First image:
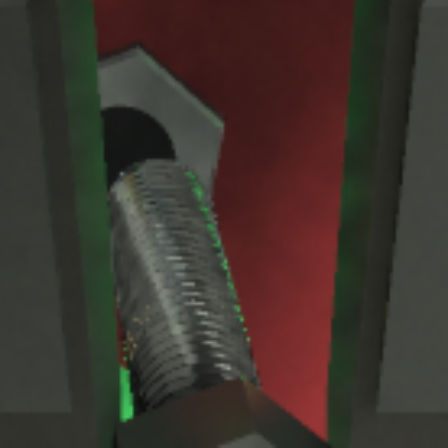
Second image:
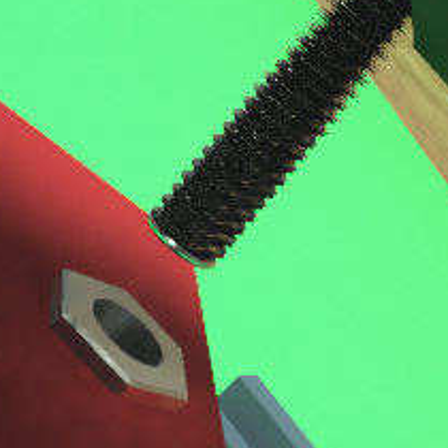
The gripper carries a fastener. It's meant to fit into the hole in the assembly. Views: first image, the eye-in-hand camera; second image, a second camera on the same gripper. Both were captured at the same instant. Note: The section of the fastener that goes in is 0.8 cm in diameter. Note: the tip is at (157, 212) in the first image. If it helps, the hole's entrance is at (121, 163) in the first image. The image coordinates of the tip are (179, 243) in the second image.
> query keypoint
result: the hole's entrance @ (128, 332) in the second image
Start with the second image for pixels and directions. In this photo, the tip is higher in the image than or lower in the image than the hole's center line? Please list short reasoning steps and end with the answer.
Tip at (179, 243), hole at (128, 332)
Gap along the axis ≈ 8.9 mm
Pushed straight in, it lands at (113, 308)
Its miss has a component of 27.4 px up in the image
Scale that way ≈ 11.02 px/mm
Offset = 27.4 / 11.02 = 2.5 mm
So: higher
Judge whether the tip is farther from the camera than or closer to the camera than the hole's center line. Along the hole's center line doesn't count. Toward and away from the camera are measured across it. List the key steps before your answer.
The second image: tip at (179, 243), hole at (128, 332)
The first image: tip at (157, 212), hole at (121, 163)
Let g be the gap along the axis, d the offset away from the second image's camera, and s the offset downward in the second image
s ≈ -2.5 mm
In the second image it looks 8.8 mm out along the axis: 0.93 g + 0.37 d = 8.8
In the first image it looks 2.8 mm out along the axis: 0.33 g + 0.77 d + 0.55 s = 2.8
Solving: g = 8.8 mm, d = 1.6 mm
So: farther
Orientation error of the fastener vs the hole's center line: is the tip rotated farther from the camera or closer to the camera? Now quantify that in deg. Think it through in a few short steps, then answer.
If it were straight, the fastener would be seen about 73° from end-on
It's seen about 75° from end-on
Its tail end leans 75 - 73 = 2° farther from the camera, so its tip points closer to the camera
So: 2° closer
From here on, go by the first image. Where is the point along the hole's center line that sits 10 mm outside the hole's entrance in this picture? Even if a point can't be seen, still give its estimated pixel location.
(116, 212)
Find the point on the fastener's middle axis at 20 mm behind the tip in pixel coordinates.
(181, 324)
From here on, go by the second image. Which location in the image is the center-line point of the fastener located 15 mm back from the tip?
(284, 117)
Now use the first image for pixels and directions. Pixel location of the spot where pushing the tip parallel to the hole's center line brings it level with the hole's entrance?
(161, 168)
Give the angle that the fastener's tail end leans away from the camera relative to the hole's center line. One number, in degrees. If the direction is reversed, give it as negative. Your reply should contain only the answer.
-1
